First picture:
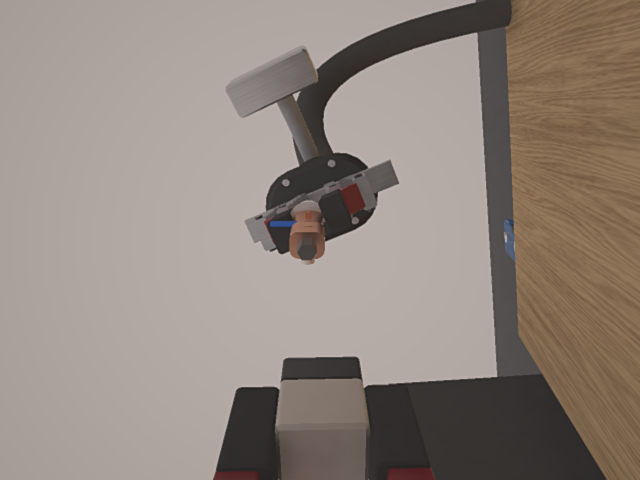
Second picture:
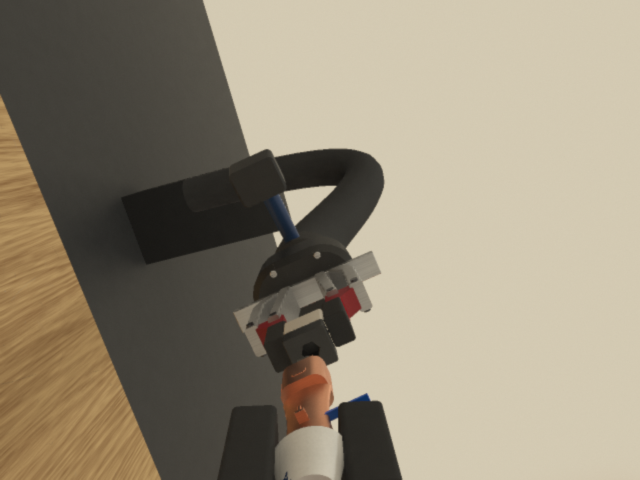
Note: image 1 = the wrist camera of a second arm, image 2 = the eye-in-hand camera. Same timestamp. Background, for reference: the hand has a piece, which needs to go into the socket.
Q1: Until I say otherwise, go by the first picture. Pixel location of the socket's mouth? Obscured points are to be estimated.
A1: [321, 386]
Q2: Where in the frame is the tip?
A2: [306, 252]
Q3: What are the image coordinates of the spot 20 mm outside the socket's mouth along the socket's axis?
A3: [321, 346]
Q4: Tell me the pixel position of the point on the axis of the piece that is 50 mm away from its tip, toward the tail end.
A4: [308, 215]
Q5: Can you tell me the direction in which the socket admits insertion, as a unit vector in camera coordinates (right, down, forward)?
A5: [0.01, 0.35, -0.94]
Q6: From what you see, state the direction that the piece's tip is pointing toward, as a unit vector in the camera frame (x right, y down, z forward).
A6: [0.01, 0.35, -0.94]
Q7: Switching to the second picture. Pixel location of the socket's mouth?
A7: [310, 351]
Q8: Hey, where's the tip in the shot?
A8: [306, 366]
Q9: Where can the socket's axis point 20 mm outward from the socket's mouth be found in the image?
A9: [311, 369]
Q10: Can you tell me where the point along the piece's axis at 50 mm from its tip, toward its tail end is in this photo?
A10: [309, 458]
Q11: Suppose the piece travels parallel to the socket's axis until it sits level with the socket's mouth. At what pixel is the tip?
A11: [305, 314]
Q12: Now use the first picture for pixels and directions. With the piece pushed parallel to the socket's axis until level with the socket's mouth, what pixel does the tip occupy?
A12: [302, 331]
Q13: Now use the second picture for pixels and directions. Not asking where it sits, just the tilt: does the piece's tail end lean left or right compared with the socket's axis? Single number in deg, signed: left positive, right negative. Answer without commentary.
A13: 0
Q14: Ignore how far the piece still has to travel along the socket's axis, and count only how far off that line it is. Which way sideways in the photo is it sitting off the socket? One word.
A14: left
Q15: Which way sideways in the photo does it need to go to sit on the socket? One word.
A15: right
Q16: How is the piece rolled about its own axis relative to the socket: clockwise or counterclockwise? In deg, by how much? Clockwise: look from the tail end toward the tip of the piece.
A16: counterclockwise, 2 degrees
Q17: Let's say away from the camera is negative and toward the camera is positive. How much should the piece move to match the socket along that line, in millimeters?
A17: -18.6 mm
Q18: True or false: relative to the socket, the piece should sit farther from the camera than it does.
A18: True
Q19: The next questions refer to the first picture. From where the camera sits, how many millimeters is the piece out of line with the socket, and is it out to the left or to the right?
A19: 5.6 mm, to the left
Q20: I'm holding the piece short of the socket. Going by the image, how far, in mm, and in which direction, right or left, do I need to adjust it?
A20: 5.6 mm, right
